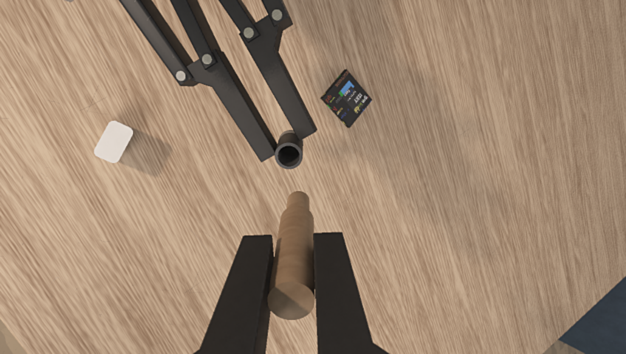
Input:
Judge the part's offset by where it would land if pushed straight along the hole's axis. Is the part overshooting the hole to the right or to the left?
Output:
right

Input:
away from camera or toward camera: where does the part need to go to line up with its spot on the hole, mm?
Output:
toward camera, 9.0 mm
